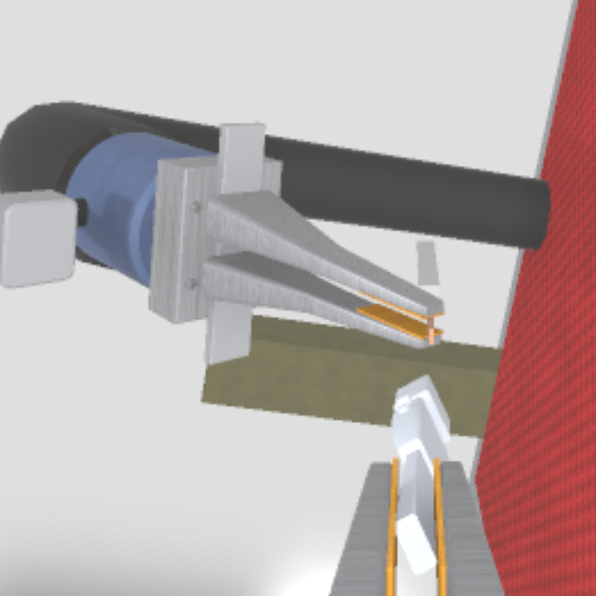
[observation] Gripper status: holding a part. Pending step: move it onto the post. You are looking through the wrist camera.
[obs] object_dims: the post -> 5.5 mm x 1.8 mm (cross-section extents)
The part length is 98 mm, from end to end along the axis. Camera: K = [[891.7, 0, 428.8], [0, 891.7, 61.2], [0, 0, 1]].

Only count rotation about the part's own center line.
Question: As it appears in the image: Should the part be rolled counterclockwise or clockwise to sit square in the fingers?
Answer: clockwise
